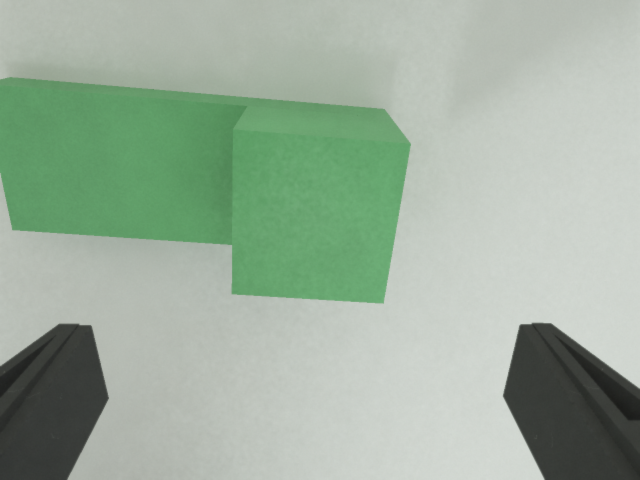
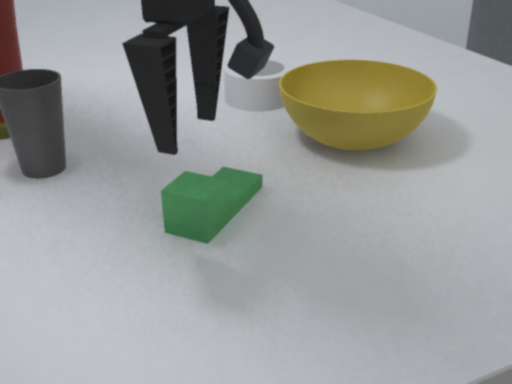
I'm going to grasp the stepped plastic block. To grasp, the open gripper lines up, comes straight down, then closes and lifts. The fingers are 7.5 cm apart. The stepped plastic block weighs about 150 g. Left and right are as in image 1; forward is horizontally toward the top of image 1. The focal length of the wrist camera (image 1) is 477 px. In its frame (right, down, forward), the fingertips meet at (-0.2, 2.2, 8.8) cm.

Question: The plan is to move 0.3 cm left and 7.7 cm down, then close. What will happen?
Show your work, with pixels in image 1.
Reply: Open fingertips: (184, 204) and (412, 205)
Their height above the table: 2.3 cm
Way in: clear.
The fingers overlap it by 2.5 cm from their tips.
Width at the pads: 4.6 cm
Once gripped, the pads press on it head-on.
Weight: about 150 g
Center of mass: (244, 182), 2.3 cm horizontally from the middle of where it's gripped
The pads can hold that.
Answer: It's held firmly, and lifts cleanly.

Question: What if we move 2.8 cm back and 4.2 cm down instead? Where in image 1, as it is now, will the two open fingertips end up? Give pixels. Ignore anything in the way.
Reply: (178, 341) and (438, 341)

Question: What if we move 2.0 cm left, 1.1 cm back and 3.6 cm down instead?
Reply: (88, 301) and (376, 301)

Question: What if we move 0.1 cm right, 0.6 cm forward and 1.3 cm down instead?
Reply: (125, 296) and (494, 296)
